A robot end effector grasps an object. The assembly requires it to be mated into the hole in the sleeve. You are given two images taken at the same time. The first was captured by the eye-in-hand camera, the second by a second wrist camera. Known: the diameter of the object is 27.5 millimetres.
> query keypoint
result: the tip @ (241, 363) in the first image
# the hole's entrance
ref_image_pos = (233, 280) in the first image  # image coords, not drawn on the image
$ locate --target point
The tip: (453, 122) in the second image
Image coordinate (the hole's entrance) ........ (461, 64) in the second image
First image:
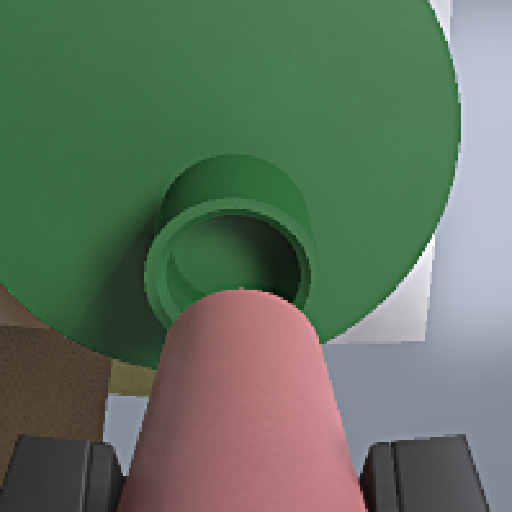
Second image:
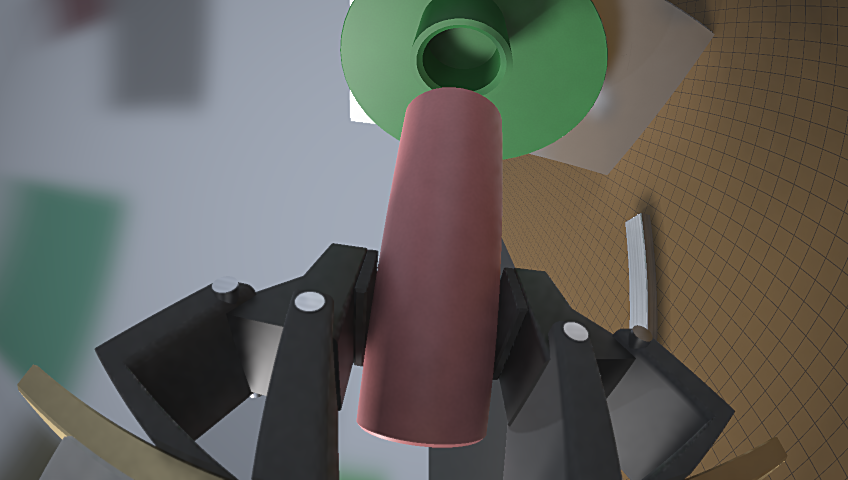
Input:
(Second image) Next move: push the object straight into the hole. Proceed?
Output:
Not yet. Swing the object's rear end 9 degrees nearer to the camera, pivoting on its tip. Shift the object 0.001 m to the right and 0.001 m further from the camera. Then guide it straight in.
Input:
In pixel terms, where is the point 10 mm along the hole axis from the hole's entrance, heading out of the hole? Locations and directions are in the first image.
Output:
(233, 300)
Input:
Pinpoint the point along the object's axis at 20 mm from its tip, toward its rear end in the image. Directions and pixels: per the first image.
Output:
(241, 408)
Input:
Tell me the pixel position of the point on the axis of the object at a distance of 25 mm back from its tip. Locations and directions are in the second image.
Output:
(446, 199)
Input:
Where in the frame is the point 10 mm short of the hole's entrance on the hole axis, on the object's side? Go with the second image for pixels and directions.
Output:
(460, 78)
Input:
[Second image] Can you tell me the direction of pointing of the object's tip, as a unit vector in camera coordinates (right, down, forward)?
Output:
[0.11, -0.93, 0.34]
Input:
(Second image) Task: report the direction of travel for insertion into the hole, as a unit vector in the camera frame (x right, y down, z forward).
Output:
[0.11, -0.87, 0.48]
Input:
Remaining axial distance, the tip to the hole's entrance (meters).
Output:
0.035 m
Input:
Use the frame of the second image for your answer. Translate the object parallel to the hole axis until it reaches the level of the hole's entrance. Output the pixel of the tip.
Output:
(457, 62)
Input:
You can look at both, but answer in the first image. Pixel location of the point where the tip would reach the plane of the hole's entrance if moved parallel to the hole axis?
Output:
(240, 283)
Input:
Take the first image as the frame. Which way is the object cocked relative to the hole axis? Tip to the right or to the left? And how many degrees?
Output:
0 degrees
